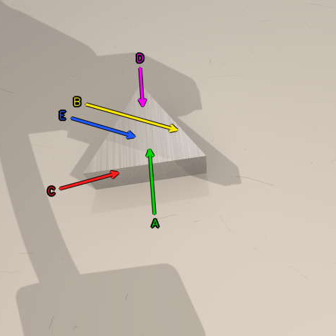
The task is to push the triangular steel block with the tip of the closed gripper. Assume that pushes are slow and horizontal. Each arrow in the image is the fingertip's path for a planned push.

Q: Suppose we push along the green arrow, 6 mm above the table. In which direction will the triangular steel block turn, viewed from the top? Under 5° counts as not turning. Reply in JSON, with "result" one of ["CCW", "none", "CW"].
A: {"result": "none"}
